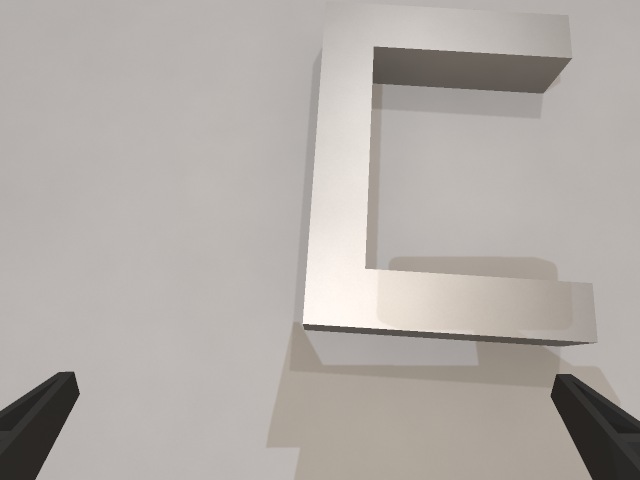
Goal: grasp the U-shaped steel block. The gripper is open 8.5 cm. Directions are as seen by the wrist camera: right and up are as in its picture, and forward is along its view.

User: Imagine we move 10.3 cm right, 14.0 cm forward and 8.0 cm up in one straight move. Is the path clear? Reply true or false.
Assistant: true

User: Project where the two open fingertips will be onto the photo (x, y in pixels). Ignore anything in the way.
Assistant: (447, 124) and (627, 126)

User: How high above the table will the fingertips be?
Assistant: 1.7 cm
